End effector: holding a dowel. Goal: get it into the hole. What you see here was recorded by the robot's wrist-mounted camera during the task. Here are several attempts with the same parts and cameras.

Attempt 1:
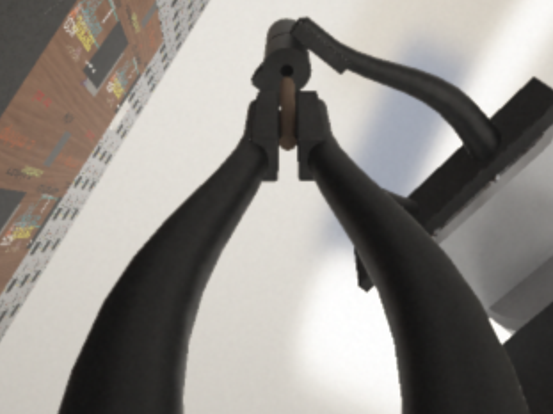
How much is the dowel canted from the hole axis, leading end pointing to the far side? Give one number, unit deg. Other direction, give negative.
0

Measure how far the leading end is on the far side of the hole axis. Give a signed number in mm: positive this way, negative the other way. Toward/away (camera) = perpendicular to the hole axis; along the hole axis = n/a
0.0

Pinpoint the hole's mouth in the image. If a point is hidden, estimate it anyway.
(286, 71)

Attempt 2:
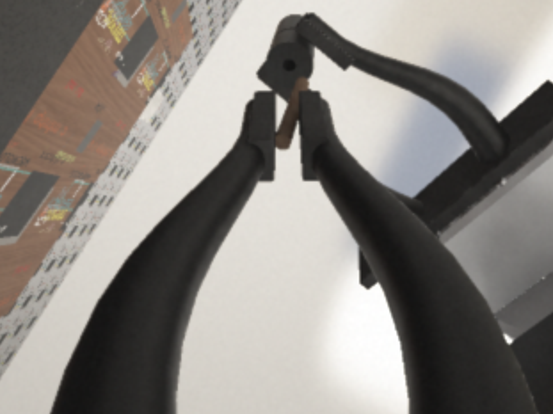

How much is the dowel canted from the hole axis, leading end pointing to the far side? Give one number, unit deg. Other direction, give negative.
-1

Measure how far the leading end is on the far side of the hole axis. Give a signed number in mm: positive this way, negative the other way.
0.3

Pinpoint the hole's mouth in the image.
(289, 65)

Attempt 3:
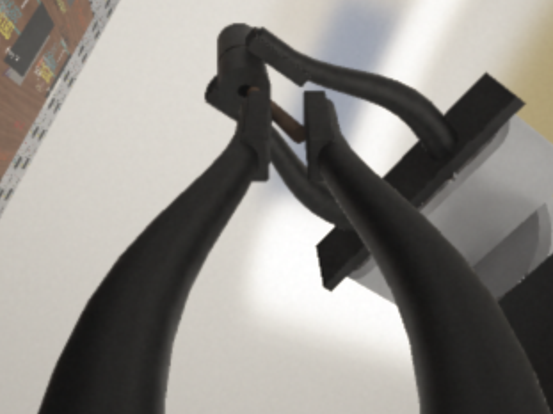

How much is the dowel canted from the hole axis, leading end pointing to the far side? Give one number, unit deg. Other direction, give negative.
11

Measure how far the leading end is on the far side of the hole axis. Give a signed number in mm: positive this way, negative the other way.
0.9

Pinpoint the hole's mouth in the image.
(244, 91)

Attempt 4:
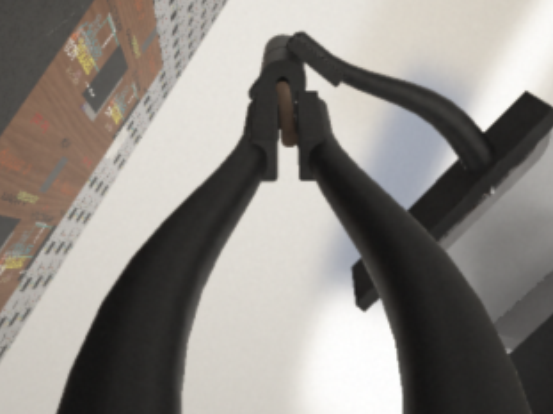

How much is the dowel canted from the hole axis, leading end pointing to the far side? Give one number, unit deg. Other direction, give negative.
0

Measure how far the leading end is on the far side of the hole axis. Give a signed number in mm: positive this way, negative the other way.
-3.2

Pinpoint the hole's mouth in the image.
(282, 82)
